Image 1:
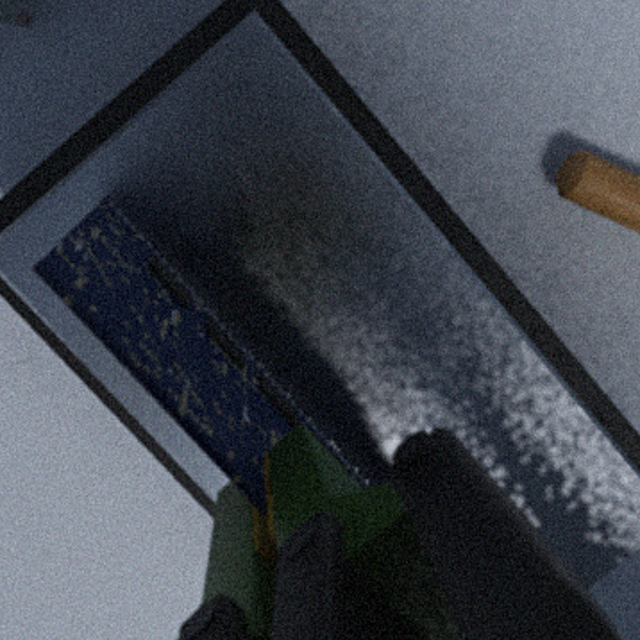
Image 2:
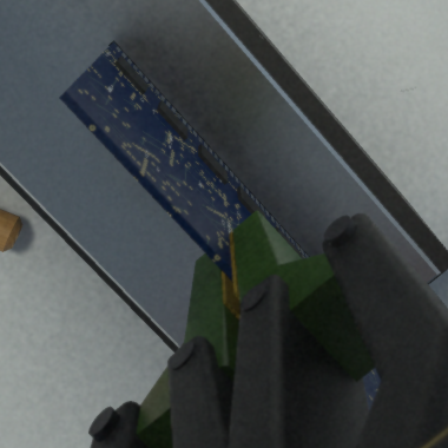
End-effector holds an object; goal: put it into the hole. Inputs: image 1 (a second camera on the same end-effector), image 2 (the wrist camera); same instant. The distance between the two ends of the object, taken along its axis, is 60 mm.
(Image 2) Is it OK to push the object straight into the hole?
Yes. It's lined up and straight, so slide it straight in.
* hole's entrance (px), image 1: (277, 388)
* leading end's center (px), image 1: (276, 388)
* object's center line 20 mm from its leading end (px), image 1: (282, 427)
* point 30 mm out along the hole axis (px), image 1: (286, 451)
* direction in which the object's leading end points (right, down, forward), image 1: [-0.04, -0.17, 0.98]
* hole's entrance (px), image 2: (238, 183)
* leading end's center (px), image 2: (238, 183)
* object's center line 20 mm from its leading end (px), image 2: (242, 213)
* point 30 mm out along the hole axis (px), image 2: (244, 229)
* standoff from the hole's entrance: 0 mm
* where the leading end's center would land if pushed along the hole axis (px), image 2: (238, 183)
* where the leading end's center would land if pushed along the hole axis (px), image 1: (276, 388)
